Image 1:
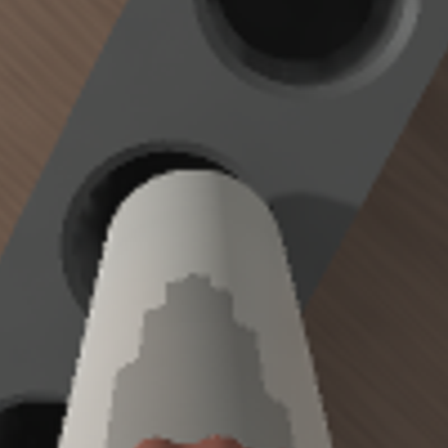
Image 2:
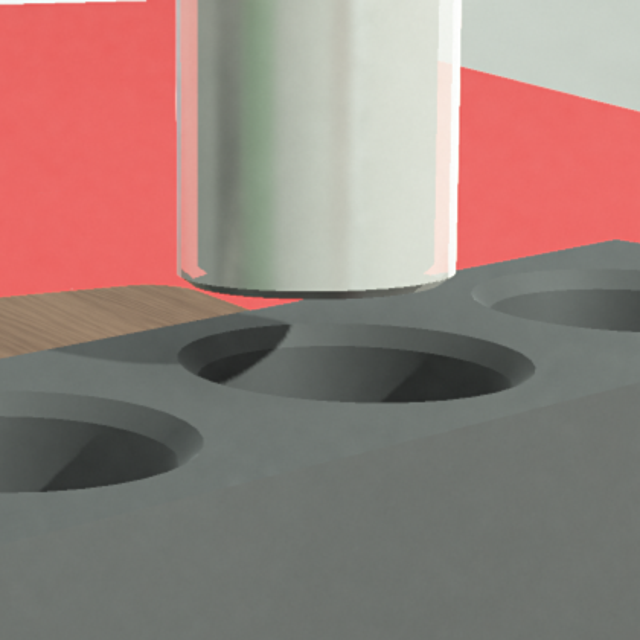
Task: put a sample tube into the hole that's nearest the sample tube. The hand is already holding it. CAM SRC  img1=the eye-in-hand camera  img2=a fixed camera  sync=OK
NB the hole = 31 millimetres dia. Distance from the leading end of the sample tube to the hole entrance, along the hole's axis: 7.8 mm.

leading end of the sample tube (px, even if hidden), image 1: (194, 254)
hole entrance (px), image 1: (170, 249)
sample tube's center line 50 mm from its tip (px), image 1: (194, 352)
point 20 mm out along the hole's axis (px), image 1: (162, 275)
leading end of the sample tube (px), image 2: (314, 281)
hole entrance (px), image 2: (354, 360)
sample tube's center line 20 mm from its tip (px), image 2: (316, 77)
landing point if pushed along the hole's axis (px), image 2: (311, 358)
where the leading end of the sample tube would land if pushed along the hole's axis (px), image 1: (196, 245)

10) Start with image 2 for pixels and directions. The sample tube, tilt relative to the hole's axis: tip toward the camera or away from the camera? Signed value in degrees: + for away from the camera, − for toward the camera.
-3

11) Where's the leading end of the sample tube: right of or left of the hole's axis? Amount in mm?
left, 4 mm

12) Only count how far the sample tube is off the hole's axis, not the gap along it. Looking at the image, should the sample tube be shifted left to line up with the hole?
No

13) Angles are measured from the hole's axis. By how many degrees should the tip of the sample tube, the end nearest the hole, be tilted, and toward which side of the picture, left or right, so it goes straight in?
2° to the left

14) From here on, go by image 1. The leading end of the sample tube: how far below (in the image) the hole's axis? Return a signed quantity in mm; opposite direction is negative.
-1
